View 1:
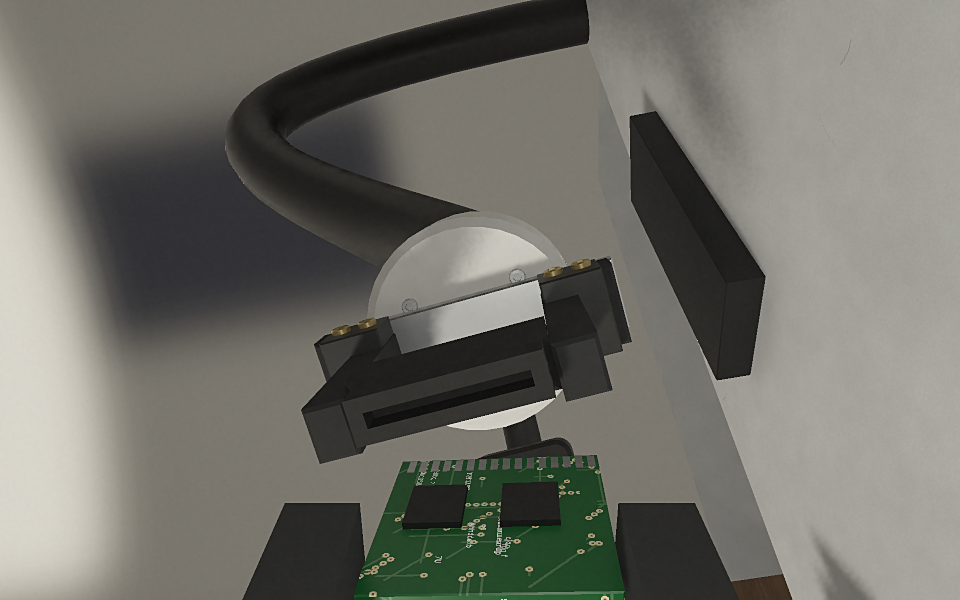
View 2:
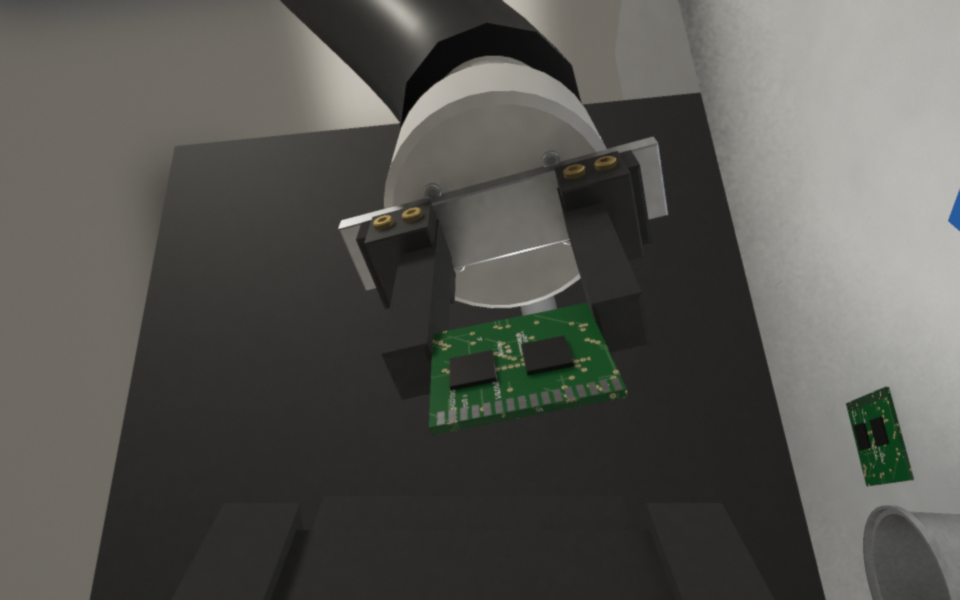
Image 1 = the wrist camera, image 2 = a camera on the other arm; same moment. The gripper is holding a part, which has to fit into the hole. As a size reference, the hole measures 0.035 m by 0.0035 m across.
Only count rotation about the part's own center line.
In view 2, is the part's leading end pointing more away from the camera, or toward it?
toward
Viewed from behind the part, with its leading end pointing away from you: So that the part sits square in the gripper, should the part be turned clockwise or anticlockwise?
clockwise
